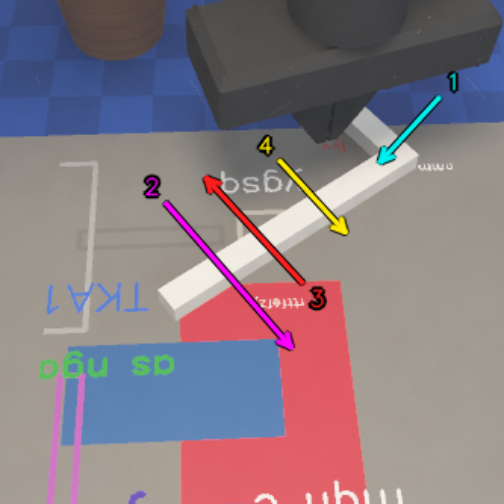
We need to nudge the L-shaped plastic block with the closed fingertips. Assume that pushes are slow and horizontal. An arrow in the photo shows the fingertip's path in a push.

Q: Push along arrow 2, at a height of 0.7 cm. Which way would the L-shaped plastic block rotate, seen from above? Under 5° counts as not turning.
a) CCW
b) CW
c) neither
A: a
